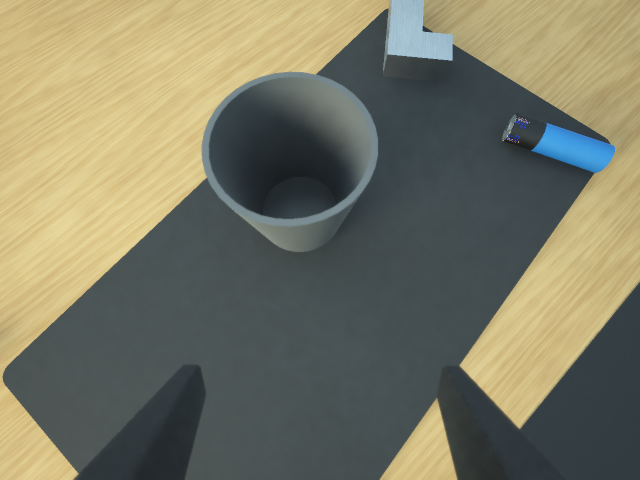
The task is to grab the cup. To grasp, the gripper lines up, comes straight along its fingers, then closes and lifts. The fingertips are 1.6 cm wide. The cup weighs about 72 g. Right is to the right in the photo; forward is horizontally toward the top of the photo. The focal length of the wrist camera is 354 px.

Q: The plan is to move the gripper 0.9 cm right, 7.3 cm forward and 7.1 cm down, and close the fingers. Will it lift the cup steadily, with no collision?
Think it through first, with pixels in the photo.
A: Open fingertips: (269, 239) and (404, 240)
Their height above the table: 3.8 cm
Way in: a finger hits the cup at (265, 233).
Answer: No
